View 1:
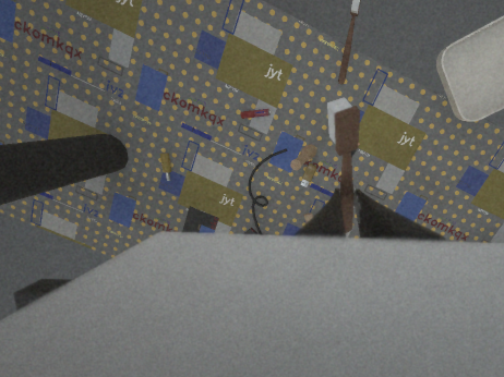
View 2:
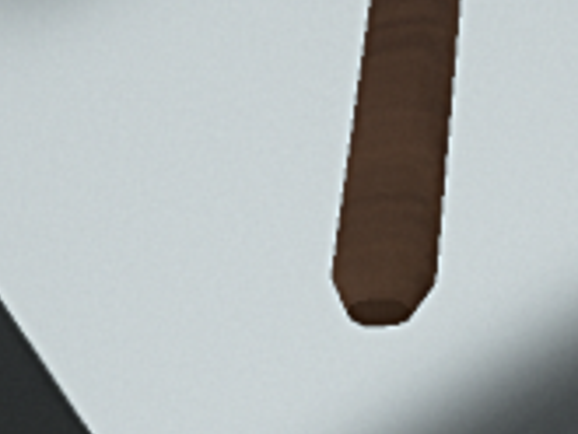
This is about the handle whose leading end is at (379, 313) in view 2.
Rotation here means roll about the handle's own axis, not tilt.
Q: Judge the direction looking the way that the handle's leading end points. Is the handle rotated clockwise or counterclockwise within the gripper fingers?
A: counterclockwise
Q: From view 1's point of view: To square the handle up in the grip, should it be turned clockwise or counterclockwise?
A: clockwise
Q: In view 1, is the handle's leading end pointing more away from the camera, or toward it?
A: away
